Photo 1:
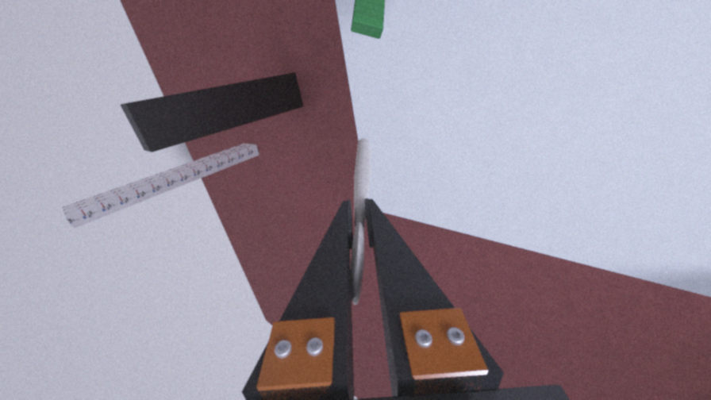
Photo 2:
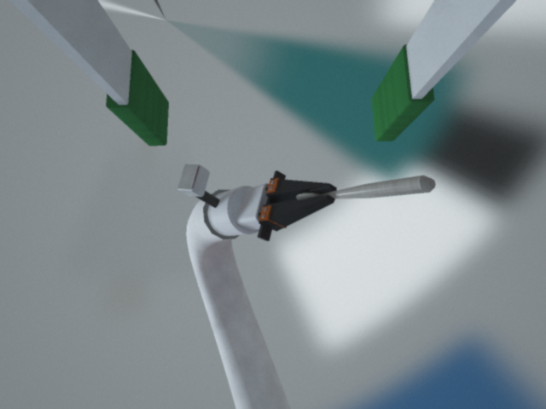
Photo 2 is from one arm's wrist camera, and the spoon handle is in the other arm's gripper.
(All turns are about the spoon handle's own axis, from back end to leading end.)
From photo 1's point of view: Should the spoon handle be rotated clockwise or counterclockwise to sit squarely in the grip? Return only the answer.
counterclockwise
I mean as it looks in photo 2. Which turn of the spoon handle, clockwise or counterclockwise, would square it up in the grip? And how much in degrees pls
clockwise, 5°
